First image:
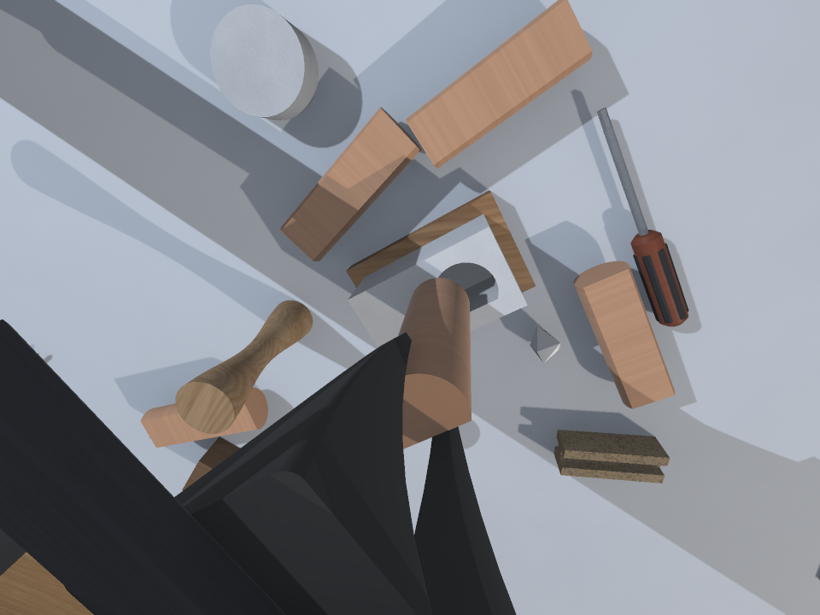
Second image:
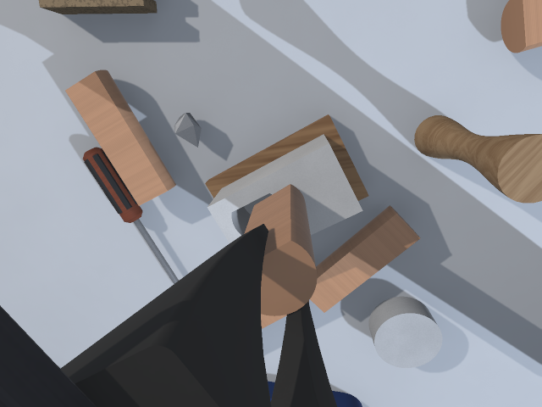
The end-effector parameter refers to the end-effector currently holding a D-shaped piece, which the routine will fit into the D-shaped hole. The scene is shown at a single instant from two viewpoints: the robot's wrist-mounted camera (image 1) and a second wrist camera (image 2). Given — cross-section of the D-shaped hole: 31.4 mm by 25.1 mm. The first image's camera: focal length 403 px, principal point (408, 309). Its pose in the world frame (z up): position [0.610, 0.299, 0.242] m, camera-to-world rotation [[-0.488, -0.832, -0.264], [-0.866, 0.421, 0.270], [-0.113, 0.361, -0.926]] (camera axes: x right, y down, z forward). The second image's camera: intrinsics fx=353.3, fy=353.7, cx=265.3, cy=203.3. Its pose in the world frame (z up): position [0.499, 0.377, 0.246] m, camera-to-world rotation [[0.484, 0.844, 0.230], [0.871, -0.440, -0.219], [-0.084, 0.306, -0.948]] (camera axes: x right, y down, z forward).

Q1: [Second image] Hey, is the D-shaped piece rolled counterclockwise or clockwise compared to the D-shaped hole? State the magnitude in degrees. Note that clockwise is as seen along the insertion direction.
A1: 3 degrees counterclockwise
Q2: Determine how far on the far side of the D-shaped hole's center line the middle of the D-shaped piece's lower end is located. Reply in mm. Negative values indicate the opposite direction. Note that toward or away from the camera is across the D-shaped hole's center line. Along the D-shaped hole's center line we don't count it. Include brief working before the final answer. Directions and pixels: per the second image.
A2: The second image: tip at (279, 207), D-shaped hole at (258, 216)
The first image: tip at (439, 305), D-shaped hole at (465, 293)
Let g be the gap along the axis, d the offset away from the second image's camera, and s the offset to the right in the second image
s ≈ 10.8 mm
In the second image it looks -8.8 mm out along the axis: 0.36 g + 0.93 d - 0.07 s = -8.8
In the first image it looks 5.2 mm out along the axis: 0.32 g - 0.9 d - 0.29 s = 5.2
Solving: g = 0.8 mm, d = -9.0 mm
=> -9.0
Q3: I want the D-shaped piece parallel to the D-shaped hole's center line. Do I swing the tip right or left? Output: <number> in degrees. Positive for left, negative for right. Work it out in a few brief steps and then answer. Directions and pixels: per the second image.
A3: Tip at (279, 207)
50 mm back along its center line: (276, 239)
If it were straight, that would be at (274, 243)
The difference has a component of 1.3 px right
At about 2.31 px/mm, that's 1.3 / 2.31 = 0.6 mm
Its rear end leans asin(0.6 / 50) = 1° that way, so its tip points left
=> -1
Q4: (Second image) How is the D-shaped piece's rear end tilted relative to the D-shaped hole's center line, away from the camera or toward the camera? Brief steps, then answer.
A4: Tip at (279, 207)
50 mm back along its center line: (276, 239)
If it were straight, that would be at (274, 243)
The difference has a component of 4.4 px toward the camera
At about 2.12 px/mm, that's 4.4 / 2.12 = 2.1 mm
Its rear end leans asin(2.1 / 50) = 2° that way, so its tip points away from the camera
=> Toward
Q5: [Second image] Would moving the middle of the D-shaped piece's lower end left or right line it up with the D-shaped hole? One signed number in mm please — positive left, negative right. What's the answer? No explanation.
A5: 10.8
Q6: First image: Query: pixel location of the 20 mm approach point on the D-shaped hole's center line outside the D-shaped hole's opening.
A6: (466, 308)
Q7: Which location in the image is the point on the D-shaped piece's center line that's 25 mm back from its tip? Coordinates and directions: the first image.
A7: (436, 328)
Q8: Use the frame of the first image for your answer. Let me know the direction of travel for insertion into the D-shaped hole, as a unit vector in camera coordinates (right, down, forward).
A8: [0.11, -0.36, 0.93]
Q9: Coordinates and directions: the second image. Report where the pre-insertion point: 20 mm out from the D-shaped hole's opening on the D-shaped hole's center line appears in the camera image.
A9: (254, 229)
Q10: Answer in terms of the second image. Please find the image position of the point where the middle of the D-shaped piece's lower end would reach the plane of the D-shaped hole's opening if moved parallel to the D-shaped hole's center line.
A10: (279, 206)
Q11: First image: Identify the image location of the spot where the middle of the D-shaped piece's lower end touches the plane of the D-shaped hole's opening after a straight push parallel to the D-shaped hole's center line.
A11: (439, 305)
